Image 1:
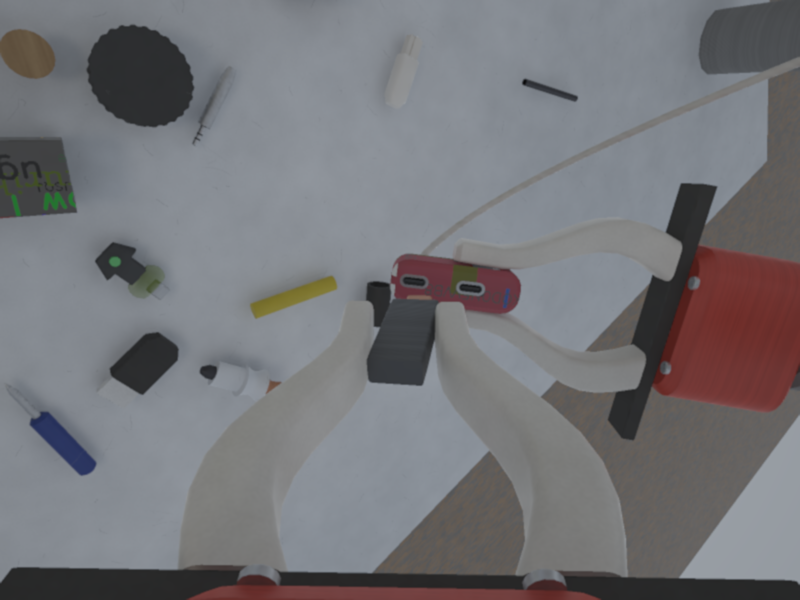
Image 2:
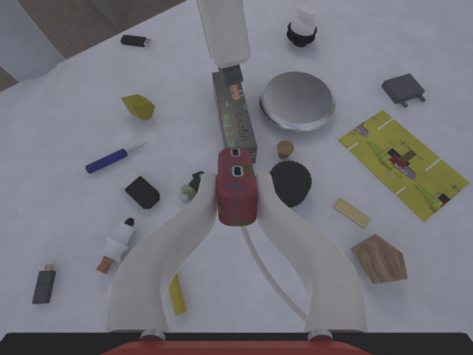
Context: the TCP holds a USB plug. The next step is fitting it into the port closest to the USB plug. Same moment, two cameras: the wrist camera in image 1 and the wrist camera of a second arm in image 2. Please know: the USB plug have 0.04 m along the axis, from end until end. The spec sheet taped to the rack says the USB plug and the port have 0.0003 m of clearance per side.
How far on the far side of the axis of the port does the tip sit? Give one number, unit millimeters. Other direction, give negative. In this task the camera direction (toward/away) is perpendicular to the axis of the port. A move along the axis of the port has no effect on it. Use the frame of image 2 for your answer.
-1.5
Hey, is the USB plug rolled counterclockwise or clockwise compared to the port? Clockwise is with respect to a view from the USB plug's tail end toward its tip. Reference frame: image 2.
counterclockwise
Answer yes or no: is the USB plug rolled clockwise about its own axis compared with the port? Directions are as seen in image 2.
no
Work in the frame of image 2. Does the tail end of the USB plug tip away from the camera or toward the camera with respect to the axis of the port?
away
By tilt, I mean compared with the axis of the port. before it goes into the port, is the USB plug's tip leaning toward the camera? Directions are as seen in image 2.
yes
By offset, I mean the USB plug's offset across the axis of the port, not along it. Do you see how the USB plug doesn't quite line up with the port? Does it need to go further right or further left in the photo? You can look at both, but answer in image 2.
It needs to go further left.
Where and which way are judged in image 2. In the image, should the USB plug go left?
Yes
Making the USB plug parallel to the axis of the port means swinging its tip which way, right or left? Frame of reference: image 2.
left
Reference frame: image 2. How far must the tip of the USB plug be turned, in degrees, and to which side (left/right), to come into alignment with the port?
15 degrees, left
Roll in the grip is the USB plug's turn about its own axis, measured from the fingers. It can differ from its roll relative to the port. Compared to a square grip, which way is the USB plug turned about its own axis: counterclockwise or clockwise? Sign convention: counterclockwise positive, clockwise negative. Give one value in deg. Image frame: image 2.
5
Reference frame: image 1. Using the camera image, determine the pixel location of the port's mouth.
[414, 281]
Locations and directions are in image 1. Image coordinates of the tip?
[419, 298]
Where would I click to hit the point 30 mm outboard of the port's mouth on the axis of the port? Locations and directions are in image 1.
[414, 302]
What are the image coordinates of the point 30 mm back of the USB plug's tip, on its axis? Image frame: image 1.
[401, 351]
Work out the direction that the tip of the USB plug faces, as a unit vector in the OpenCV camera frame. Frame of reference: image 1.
[0.19, -0.47, 0.86]
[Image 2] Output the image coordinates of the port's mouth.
[235, 152]
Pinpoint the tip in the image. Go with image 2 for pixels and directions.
[236, 99]
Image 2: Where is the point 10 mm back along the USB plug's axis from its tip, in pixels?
[231, 77]
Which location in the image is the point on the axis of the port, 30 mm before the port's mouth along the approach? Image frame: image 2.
[235, 93]
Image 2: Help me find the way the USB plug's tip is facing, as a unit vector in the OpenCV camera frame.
[0.27, 0.90, 0.34]
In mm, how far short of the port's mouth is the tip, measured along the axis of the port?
27.6 mm
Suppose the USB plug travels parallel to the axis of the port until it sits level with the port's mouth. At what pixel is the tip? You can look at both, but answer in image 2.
[236, 153]
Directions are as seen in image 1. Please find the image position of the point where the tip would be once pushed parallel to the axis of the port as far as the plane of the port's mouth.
[418, 280]
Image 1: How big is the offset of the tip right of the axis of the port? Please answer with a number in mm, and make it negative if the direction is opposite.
1.6
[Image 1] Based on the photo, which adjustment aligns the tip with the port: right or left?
left
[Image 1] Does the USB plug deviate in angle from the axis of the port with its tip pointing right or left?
right
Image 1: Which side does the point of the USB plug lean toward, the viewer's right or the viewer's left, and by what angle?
The viewer's right, 10°
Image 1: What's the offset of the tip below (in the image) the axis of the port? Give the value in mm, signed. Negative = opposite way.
-0.5
